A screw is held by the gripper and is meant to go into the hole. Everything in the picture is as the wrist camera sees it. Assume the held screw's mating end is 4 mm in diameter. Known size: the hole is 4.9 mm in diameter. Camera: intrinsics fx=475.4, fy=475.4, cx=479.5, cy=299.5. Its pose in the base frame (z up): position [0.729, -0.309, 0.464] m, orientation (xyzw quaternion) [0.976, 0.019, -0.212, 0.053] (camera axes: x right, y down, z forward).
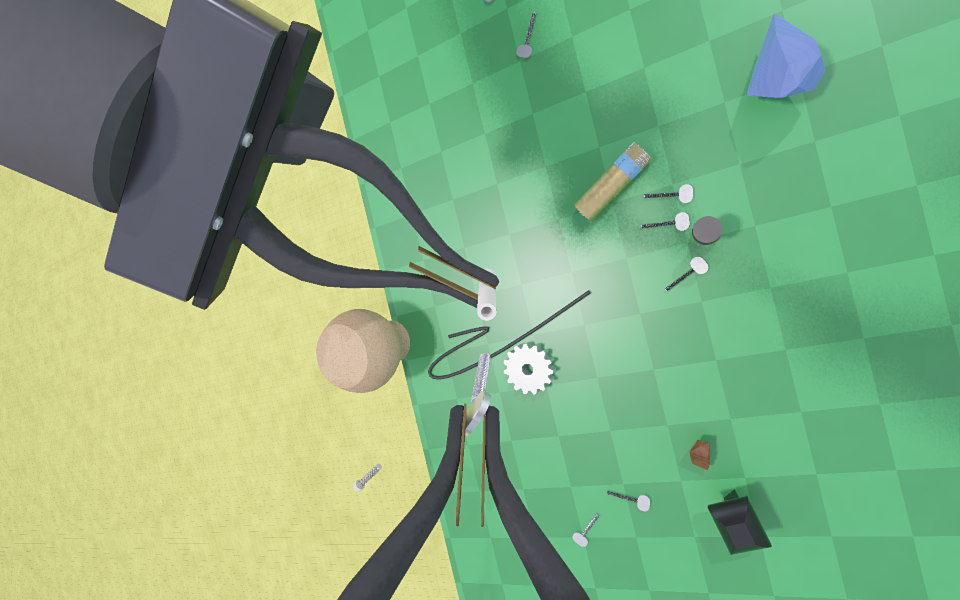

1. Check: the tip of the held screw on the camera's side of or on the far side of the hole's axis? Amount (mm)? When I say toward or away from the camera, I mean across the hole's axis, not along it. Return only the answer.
far side, 6.4 mm
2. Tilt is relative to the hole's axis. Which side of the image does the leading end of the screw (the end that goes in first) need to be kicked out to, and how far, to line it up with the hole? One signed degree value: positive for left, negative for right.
4.6°
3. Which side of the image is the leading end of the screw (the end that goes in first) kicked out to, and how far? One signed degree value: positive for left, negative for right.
-4.6°
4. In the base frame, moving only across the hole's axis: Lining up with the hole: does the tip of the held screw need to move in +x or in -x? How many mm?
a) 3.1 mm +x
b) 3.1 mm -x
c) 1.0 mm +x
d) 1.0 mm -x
c
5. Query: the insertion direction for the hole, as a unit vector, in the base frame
[-0.38, 0.30, -0.87]
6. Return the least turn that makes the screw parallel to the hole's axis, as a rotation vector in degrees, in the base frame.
[0, 4, 1]
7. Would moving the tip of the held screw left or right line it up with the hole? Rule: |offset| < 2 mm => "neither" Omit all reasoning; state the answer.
neither
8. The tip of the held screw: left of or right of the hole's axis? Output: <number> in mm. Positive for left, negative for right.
0.3
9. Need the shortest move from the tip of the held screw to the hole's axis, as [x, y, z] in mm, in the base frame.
[1.0, 6.1, 1.7]
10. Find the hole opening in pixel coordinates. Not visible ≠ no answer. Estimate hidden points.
[486, 311]
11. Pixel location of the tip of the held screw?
[485, 356]
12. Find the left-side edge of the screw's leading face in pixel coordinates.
[479, 356]
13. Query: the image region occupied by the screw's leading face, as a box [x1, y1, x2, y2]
[479, 352, 490, 361]
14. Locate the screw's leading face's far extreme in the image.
[485, 361]
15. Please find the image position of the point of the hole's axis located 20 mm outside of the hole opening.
[486, 335]
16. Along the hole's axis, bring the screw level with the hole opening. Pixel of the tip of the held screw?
[485, 325]
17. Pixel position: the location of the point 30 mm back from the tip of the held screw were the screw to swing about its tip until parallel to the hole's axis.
[484, 407]
